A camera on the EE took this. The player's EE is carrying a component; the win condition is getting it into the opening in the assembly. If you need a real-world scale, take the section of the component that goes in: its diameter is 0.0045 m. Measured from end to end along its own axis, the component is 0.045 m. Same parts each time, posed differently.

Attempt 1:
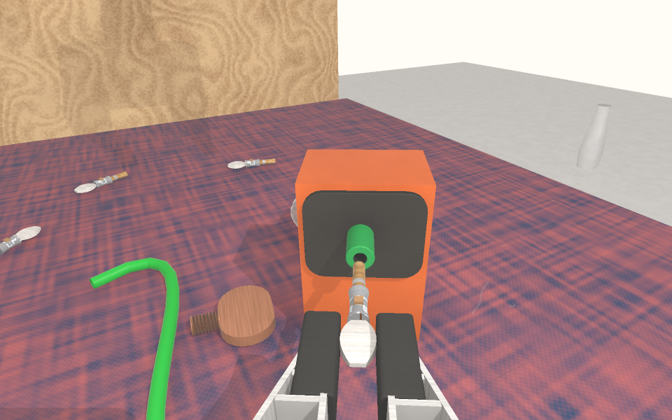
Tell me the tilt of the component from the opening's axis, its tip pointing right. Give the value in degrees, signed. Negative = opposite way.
0

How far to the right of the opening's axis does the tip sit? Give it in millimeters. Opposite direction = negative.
-0.4

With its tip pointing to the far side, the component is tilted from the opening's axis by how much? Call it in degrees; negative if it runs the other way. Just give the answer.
0

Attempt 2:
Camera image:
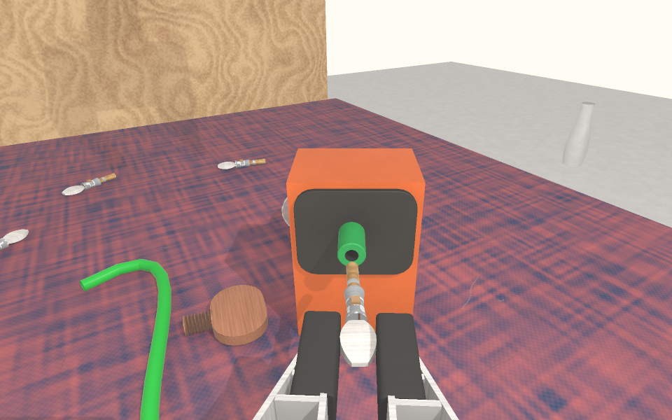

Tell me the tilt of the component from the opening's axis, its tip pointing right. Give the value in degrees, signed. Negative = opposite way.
-3

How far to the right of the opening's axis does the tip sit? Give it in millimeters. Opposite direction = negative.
0.1

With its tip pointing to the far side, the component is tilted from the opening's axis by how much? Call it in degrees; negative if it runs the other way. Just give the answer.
0

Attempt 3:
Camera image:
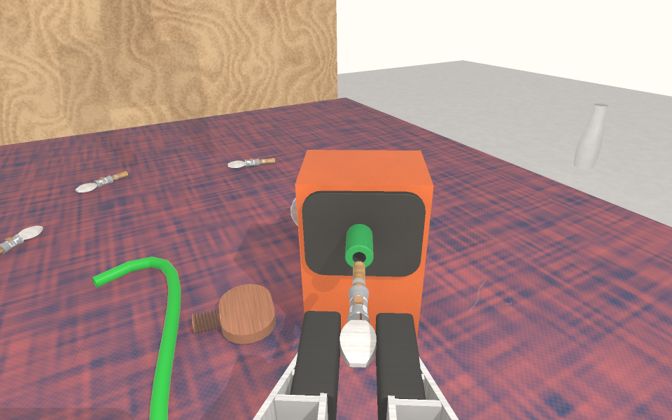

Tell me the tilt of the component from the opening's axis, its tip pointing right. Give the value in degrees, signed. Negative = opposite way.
0

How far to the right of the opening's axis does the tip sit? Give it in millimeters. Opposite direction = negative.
0.0

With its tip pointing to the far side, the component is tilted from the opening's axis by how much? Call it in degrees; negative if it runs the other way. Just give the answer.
0
